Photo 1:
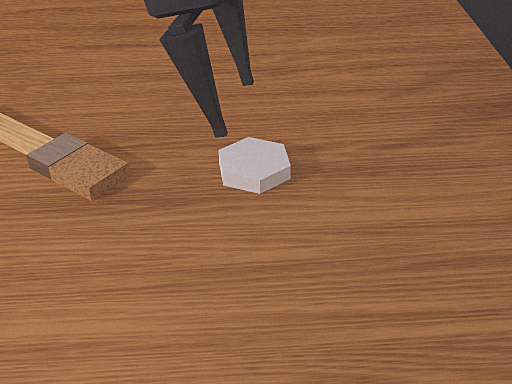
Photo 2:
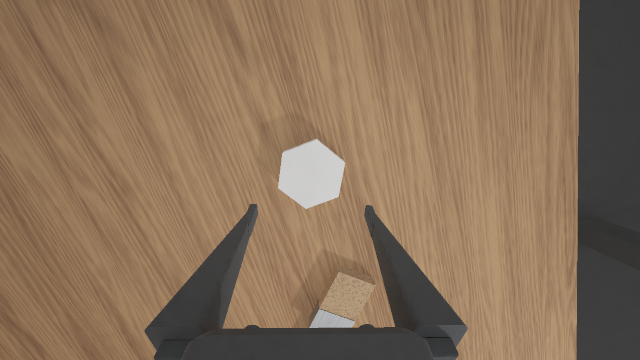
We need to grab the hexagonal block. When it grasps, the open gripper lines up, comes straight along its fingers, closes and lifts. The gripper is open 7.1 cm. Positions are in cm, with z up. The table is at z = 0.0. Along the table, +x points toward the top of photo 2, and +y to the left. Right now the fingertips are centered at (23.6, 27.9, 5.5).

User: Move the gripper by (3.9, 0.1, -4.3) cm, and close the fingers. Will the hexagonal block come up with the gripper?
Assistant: No.

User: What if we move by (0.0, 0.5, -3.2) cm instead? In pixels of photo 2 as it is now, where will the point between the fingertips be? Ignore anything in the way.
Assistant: (305, 194)

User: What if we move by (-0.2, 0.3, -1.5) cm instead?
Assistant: (307, 204)
